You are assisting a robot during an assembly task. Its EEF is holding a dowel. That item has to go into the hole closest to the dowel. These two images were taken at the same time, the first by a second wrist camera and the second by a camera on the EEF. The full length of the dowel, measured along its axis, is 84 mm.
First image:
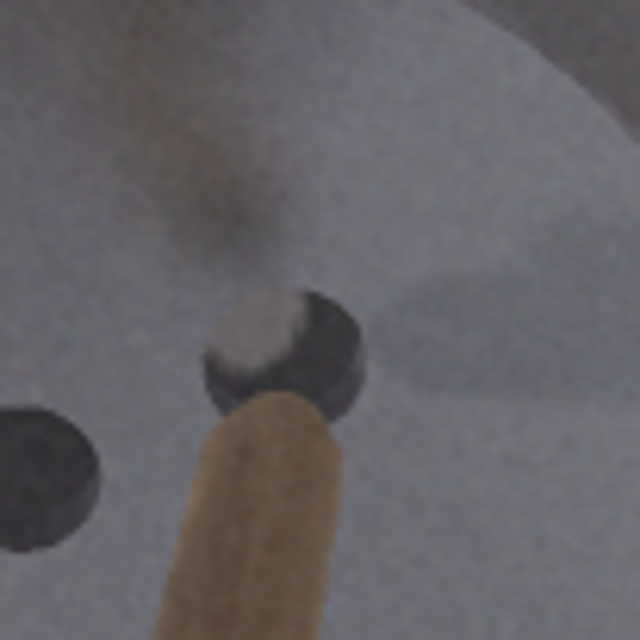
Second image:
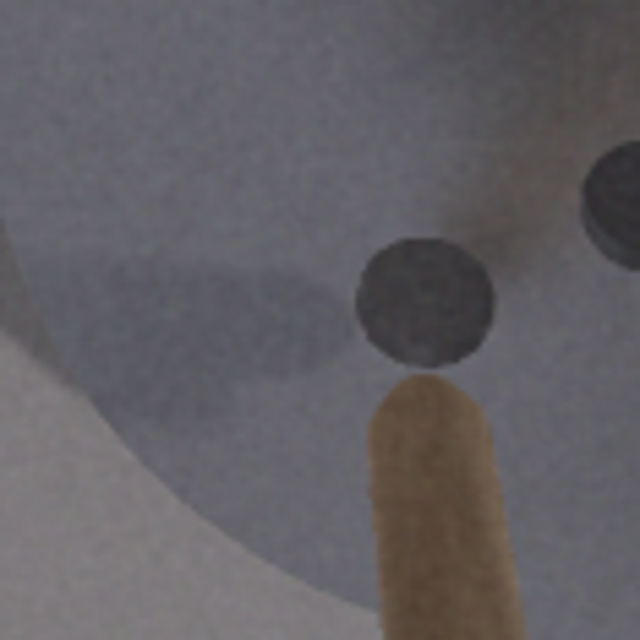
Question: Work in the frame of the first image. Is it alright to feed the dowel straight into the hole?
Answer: No. Tilt the dowel's rear end 9.4 degrees right and 3.1 degrees away from the camera, pivoting on its tip. Shift the dowel 0.12 cm right and 0.30 cm away from the camera. Then push it straight in.
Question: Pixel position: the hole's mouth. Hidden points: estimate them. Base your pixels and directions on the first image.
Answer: (285, 364)
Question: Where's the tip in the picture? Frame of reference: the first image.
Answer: (279, 434)
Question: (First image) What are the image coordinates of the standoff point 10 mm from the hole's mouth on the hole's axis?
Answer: (297, 427)
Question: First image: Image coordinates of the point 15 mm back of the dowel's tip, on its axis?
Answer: (257, 536)
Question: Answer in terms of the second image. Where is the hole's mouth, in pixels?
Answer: (425, 303)
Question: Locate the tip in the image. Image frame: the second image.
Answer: (424, 409)
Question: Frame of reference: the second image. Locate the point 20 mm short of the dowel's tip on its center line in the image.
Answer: (439, 521)
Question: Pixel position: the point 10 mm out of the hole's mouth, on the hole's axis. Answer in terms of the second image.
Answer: (410, 347)
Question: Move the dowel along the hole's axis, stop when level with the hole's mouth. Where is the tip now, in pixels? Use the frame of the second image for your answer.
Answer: (447, 333)
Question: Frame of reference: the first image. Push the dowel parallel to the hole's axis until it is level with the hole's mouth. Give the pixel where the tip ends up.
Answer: (261, 329)
